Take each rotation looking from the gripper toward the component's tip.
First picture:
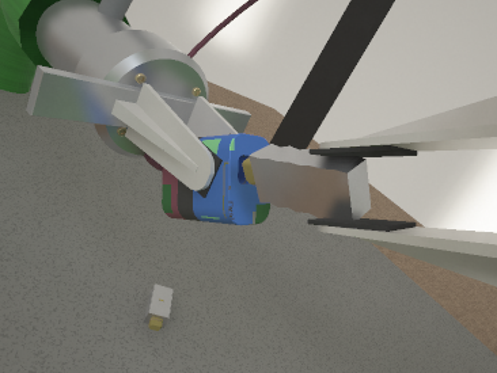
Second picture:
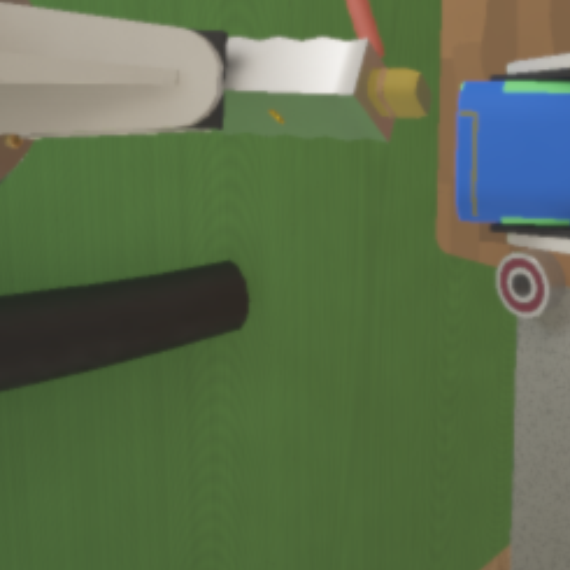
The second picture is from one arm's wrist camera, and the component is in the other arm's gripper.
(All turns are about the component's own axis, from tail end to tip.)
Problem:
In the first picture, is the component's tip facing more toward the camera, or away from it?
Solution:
Away
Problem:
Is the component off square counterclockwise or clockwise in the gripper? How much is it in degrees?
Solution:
Counterclockwise, 26 deg
